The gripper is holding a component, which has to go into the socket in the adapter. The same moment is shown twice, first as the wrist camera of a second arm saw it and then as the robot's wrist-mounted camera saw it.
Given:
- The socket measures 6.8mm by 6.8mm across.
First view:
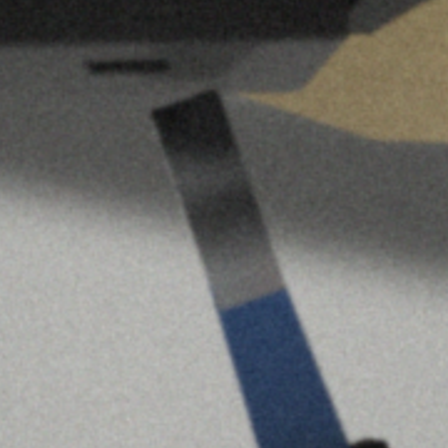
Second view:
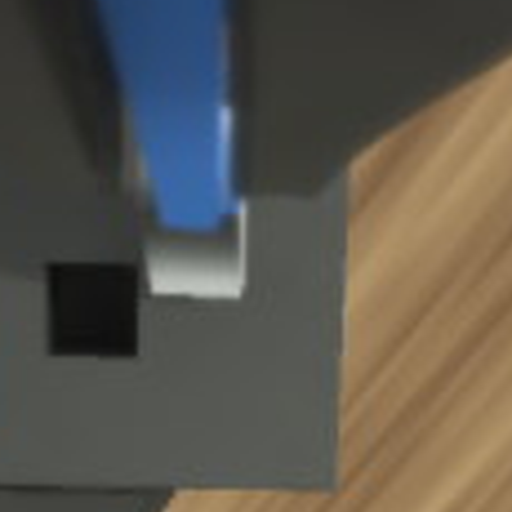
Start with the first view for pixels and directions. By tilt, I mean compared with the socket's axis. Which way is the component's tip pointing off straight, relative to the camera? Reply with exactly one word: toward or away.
away
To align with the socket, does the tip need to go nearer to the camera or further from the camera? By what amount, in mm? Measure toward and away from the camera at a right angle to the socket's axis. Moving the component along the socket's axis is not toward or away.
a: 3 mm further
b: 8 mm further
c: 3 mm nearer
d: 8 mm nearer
d
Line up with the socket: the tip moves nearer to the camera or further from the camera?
nearer
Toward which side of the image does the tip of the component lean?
Left
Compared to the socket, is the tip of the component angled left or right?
Left.
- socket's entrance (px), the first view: (127, 67)
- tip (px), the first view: (183, 105)
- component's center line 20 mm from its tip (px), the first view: (254, 310)
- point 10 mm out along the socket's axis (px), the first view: (131, 189)
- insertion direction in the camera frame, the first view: [-0.02, -0.99, -0.13]
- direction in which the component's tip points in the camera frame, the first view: [-0.33, -0.94, -0.07]
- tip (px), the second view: (199, 252)
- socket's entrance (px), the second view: (92, 310)
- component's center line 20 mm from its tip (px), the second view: (190, 152)
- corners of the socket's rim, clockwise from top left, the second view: (45, 261), (138, 264), (137, 358), (46, 355)
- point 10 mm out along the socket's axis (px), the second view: (85, 320)
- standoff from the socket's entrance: 2 mm
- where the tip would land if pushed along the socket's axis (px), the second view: (198, 251)
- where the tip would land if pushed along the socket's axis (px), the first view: (182, 79)
